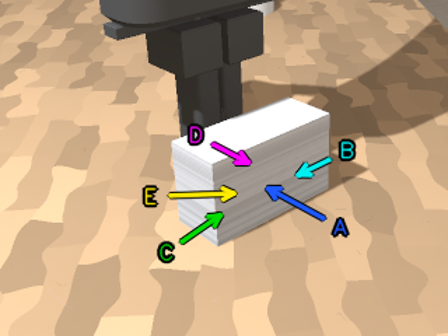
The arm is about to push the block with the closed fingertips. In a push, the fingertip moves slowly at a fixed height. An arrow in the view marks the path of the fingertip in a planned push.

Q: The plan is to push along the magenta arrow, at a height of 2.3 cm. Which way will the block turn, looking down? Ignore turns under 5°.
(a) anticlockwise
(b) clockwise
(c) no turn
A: c

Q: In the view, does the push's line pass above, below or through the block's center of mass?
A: Through it

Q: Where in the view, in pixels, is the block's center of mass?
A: (255, 166)

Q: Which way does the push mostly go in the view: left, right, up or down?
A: right

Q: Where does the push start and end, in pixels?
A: From (213, 144) to (248, 162)
